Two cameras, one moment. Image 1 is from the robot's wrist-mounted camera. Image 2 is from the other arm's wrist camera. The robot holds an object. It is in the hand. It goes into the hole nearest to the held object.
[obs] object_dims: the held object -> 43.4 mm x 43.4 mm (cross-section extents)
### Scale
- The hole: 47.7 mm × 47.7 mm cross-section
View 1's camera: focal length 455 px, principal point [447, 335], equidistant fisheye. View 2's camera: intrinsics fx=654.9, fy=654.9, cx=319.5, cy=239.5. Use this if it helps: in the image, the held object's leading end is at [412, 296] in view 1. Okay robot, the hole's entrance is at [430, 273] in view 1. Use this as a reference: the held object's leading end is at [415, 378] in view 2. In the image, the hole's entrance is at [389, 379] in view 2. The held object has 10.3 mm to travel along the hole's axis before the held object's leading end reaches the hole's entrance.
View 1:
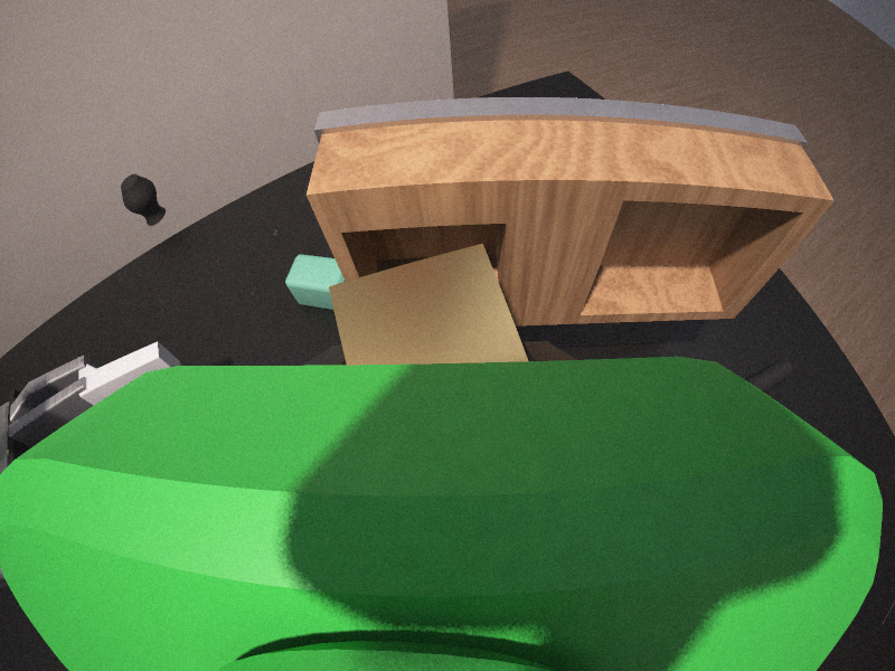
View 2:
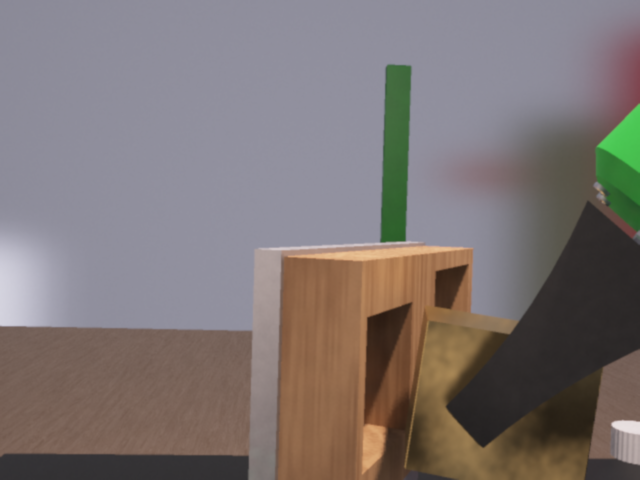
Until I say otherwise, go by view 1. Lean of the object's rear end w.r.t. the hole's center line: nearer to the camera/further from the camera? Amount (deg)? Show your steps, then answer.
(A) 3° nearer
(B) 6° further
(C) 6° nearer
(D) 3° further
If it were straight, the object would be seen about 59° from end-on
It's seen about 65° from end-on
Its rear end leans 65 - 59 = 6° further from the camera, so its leading end points nearer to the camera
=> B
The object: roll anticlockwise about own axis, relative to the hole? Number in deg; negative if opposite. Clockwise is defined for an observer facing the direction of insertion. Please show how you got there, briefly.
Across its leading end, its midline runs from [345, 316] to [478, 278]
Matched to the hole, that would run from [346, 317] to [478, 276]
So it's rolled about 2° clockwise
=> -2
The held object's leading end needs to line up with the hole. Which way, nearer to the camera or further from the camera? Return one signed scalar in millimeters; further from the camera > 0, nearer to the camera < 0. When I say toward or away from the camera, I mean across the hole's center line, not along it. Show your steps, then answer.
View 1: leading end at [412, 296], hole at [430, 273]
View 2: leading end at [415, 378], hole at [389, 379]
Let g be the gap along the axis, d the offset away from view 1's camera, and s the offset to the right in view 1
s ≈ -5.6 mm
In view 1 it looks 7.3 mm out along the axis: 0.83 g + 0.56 d + 0.01 s = 7.3
In view 2 it looks -1.4 mm across the axis (down is positive): 0.99 d - 0.12 s = -1.4
Solving: g = 10.3 mm, d = -2.1 mm
=> 2.1
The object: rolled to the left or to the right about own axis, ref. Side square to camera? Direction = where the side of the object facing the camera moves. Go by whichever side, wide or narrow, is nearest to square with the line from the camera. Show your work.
Across its leading end, its midline runs from [345, 316] to [478, 278]
Square to the camera, that would run from [346, 317] to [478, 276]
So it's rolled about 3° to the right
=> Right
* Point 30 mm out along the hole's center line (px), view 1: [429, 357]
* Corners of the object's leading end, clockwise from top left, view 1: [328, 285], [482, 242], [474, 305], [358, 339]
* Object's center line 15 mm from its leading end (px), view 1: [425, 340]
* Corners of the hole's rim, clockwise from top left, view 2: [367, 317], [412, 301], [408, 430], [362, 474]
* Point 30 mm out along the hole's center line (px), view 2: [480, 391]
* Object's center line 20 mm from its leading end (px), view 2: [478, 390]
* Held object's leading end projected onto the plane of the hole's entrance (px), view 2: [384, 374]
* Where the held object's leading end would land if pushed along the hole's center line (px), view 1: [413, 269]
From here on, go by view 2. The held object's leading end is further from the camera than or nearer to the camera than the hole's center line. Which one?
Nearer
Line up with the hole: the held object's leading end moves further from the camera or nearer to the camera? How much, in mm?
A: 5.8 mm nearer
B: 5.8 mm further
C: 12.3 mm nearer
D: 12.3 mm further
B
